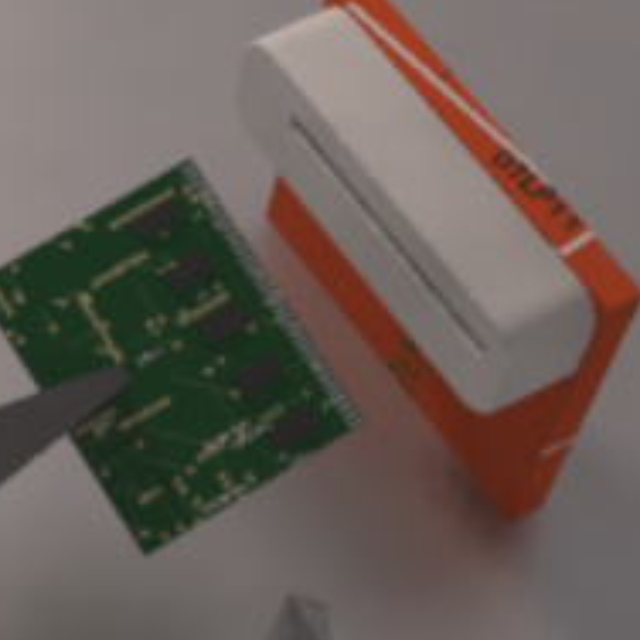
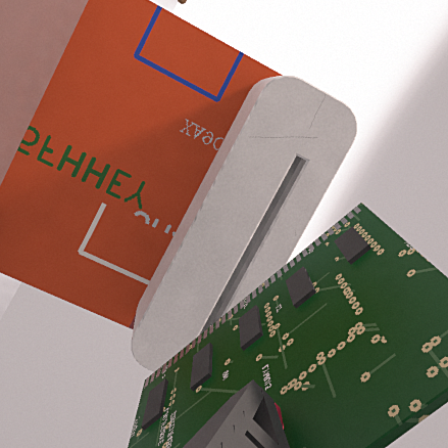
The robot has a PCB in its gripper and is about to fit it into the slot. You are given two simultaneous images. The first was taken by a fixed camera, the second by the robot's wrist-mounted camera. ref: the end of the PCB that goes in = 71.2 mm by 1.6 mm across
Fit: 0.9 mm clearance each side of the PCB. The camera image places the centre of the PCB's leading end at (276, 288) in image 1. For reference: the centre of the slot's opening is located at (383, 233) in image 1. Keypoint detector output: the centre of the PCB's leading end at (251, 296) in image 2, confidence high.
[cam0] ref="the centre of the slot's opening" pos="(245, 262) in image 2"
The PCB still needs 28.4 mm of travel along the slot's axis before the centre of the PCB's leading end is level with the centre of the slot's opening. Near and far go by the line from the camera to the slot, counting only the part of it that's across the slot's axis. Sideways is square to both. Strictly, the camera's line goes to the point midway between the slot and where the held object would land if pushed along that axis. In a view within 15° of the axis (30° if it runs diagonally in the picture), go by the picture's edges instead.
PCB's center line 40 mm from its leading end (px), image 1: (132, 374)
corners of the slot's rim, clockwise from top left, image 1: (292, 116), (483, 347), (480, 356), (290, 125)
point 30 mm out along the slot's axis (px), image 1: (273, 284)
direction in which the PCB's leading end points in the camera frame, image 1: [0.85, -0.48, 0.22]
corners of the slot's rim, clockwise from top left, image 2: (297, 155), (307, 160), (196, 363), (186, 359)
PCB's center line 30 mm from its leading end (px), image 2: (260, 369)
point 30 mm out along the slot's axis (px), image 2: (263, 305)
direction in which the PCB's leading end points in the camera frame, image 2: [0.00, -0.19, 0.98]
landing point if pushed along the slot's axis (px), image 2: (236, 257)
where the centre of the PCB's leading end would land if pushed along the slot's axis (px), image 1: (380, 240)
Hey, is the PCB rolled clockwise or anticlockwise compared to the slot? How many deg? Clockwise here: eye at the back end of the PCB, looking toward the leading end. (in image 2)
clockwise, 20°
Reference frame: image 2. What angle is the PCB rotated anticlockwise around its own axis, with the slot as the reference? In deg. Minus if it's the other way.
-20
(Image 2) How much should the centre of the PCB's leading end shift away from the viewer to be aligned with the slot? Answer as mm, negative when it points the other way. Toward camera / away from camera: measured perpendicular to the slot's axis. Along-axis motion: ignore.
2.8
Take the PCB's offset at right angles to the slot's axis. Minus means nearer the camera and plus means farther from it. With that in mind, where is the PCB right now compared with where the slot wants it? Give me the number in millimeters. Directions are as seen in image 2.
-2.8 mm
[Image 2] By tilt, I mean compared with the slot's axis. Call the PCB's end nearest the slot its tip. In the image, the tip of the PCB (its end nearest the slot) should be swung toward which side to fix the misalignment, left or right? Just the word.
left
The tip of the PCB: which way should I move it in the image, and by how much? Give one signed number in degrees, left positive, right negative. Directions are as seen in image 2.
6°
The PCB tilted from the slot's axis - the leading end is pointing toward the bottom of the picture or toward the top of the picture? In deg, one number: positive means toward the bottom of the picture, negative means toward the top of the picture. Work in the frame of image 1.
-6
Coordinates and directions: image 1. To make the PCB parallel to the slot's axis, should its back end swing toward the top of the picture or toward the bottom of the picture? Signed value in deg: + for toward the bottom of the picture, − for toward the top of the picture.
-6
